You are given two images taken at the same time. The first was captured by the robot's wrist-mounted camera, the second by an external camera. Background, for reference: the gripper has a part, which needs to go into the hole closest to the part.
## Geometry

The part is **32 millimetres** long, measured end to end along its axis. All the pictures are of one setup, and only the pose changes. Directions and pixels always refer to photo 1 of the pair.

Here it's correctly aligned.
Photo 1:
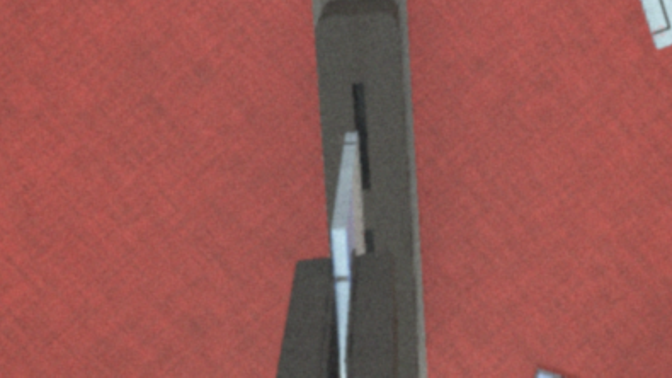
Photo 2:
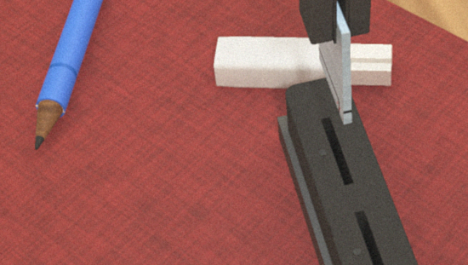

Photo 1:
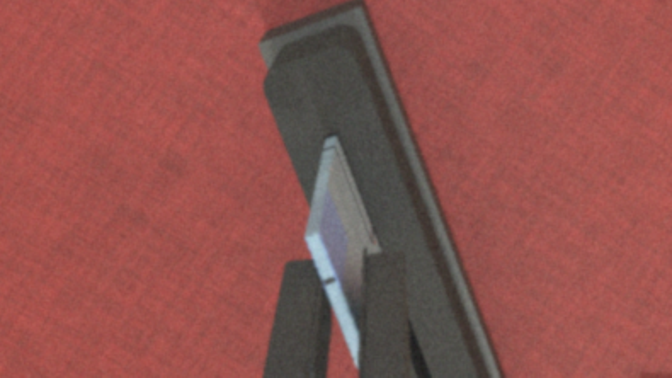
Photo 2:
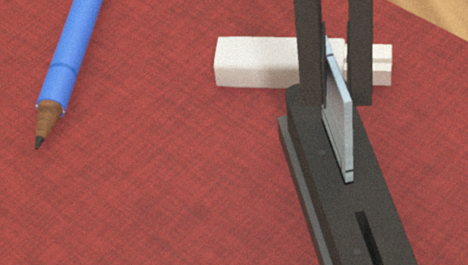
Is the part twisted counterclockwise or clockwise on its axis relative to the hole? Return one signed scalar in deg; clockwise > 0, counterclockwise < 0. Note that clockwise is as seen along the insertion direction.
0.0
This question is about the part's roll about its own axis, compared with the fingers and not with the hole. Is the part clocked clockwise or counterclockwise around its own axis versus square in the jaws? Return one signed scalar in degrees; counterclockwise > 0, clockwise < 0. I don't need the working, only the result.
16.6
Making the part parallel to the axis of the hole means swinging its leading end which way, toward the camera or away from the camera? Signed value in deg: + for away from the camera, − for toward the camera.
0.1
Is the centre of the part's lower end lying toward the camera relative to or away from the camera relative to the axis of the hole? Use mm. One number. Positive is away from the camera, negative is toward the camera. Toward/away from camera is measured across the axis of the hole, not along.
-0.1

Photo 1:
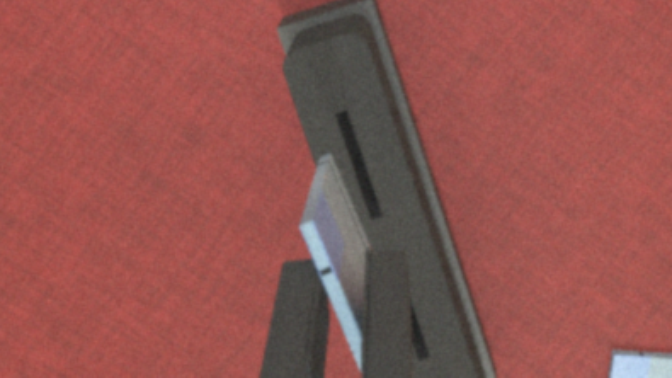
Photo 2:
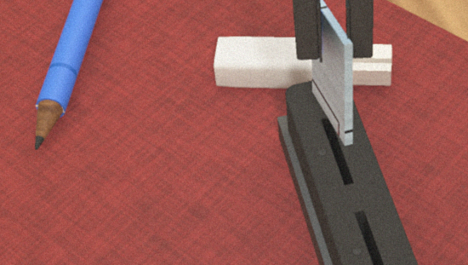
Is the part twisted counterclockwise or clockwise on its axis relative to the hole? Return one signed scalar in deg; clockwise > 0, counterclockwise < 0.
-5.7
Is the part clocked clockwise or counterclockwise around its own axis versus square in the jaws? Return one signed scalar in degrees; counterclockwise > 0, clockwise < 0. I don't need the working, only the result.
20.0
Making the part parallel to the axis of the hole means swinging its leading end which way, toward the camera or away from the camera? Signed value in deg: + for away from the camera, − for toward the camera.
-8.9
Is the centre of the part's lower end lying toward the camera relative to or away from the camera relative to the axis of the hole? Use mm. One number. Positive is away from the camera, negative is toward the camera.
1.8

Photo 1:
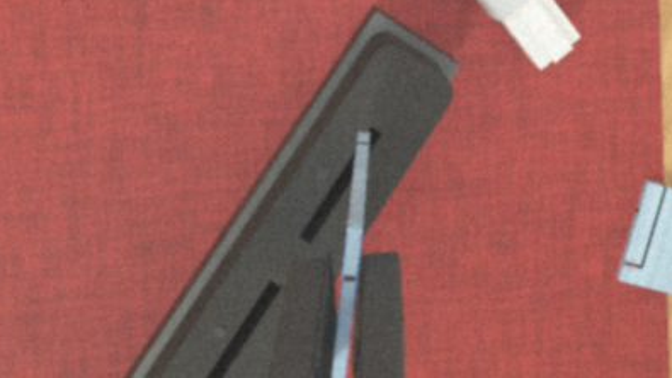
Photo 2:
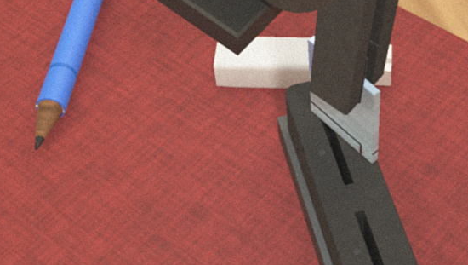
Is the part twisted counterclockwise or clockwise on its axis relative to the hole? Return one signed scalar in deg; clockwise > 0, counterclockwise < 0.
-28.0
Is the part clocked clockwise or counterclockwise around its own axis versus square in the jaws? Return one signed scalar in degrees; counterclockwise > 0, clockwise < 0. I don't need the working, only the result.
-9.7
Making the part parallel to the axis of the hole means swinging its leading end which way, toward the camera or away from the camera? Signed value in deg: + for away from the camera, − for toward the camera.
5.0
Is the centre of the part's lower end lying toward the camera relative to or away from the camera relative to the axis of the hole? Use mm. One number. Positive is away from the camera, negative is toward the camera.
0.4

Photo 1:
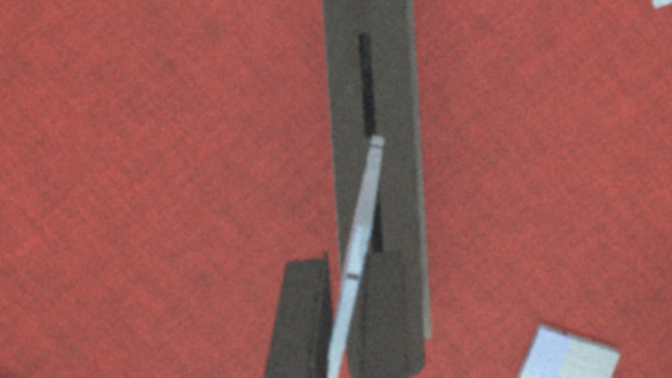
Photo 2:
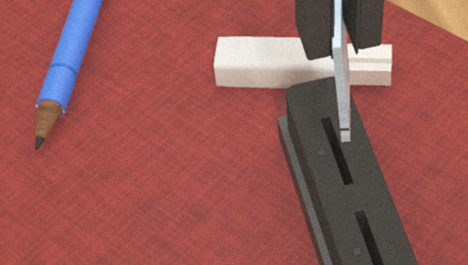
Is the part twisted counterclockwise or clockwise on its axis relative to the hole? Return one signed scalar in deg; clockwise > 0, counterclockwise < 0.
15.6
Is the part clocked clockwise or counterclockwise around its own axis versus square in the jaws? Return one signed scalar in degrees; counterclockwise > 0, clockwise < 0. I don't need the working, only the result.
-15.6
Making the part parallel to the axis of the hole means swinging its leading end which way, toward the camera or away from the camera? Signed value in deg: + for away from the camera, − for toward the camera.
-1.1
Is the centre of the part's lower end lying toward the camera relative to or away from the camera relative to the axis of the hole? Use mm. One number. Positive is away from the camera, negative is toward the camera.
10.4
